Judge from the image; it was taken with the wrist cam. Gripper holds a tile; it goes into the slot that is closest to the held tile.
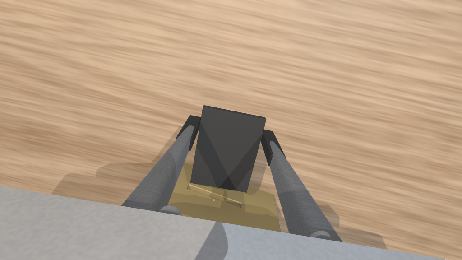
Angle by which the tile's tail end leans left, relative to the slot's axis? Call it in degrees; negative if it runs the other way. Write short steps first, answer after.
Leading end at (218, 185)
50 mm back along its center line: (231, 125)
If it were straight, that would be at (241, 127)
The difference has a component of 9.6 px left
At about 1.43 px/mm, that's 9.6 / 1.43 = 6.7 mm
Its tail end leans asin(6.7 / 50) = 8° that way, so its leading end points right
Answer: 8
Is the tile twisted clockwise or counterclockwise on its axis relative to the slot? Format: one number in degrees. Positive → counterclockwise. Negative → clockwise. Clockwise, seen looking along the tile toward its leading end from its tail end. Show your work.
Across its leading end, its midline runs from (190, 181) to (246, 190)
Matched to the slot, that would run from (191, 179) to (246, 192)
So it's rolled about 5° counterclockwise
Answer: 5
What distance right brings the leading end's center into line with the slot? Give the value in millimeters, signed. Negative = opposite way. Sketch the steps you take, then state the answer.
Leading end at (218, 185), slot at (214, 195)
Gap along the axis ≈ 9.3 mm
Pushed straight in, it lands at (214, 195)
Its miss has a component of 0.1 px right
Scale that way ≈ 1.28 px/mm
Offset = 0.1 / 1.28 = 0.1 mm
Answer: -0.1
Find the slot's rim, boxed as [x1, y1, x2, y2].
[187, 184, 241, 207]
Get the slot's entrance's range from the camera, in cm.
18.6 cm
